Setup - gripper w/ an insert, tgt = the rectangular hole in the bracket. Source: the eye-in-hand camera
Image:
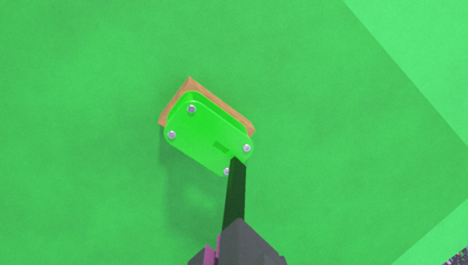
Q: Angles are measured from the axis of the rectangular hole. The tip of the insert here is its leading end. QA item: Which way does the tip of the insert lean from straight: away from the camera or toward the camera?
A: The tip leans 4° toward the camera.

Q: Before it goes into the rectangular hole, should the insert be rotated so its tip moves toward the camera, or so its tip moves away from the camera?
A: It should be rotated so its tip moves away from the camera.

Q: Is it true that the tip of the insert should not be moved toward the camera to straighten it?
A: Yes

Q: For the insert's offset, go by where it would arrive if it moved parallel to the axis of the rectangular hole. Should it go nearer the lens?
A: Yes

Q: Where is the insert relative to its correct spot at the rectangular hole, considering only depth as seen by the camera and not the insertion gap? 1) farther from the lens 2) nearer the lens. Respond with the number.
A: 1

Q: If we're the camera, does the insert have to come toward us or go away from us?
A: toward us

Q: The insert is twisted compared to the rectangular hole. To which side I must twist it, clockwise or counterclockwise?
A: Counterclockwise

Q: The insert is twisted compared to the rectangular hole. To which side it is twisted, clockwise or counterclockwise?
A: Clockwise

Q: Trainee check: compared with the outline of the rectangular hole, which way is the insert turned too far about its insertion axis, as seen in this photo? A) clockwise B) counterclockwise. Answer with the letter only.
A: A

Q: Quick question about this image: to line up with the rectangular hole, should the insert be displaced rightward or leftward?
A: It should be displaced leftward.

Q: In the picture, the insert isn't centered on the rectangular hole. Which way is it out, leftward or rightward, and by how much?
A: Rightward, 7 mm

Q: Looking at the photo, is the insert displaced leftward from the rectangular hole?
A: No

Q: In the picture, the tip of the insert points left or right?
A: right
